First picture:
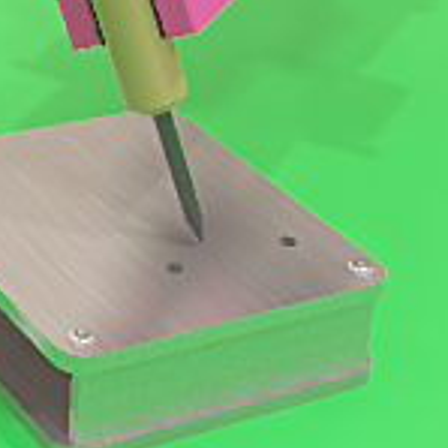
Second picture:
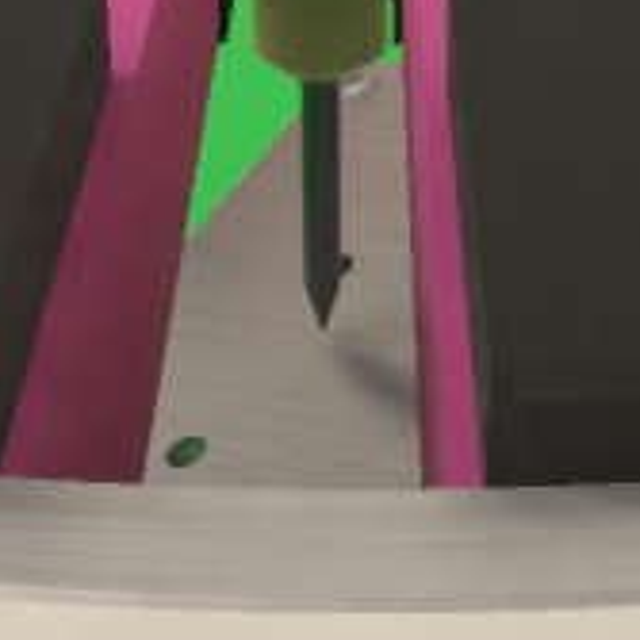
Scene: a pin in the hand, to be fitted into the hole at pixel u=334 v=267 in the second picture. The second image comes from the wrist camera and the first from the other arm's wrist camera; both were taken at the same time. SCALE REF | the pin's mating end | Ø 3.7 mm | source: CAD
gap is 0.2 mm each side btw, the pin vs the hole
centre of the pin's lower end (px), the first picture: (201, 241)
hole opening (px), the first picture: (174, 268)
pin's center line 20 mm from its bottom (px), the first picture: (173, 152)
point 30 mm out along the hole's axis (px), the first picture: (187, 129)
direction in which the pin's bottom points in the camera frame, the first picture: [0.29, 0.84, 0.46]
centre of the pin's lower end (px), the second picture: (323, 327)
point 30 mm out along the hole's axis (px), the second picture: (223, 39)
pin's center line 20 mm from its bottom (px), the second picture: (321, 155)
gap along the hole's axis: 1.2 mm
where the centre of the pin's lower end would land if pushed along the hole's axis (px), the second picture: (327, 336)
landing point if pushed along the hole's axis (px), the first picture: (201, 246)
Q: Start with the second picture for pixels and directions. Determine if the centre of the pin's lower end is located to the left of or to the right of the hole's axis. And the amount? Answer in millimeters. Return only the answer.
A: 3.8 mm left
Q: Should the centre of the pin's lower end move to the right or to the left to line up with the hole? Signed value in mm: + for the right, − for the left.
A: 3.8
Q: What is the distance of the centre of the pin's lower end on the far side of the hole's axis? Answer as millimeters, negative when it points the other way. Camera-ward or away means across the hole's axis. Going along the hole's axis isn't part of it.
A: -10.2
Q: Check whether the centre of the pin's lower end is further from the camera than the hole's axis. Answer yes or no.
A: no
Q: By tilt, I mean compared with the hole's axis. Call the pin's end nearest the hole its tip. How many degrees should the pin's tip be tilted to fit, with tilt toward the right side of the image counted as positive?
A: 21°
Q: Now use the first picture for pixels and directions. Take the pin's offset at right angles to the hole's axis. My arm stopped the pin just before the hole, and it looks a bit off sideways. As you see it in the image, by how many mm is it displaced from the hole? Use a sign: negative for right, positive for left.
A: -4.8 mm
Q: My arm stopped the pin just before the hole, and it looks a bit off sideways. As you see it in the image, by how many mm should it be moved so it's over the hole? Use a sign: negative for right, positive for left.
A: +4.8 mm
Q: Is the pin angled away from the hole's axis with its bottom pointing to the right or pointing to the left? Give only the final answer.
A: right
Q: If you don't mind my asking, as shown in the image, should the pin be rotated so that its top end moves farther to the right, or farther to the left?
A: Its top end should move 21° farther to the right.
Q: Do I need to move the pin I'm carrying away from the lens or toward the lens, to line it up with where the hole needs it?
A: I need to move it toward the lens.
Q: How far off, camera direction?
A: 9.8 mm too far from the camera.
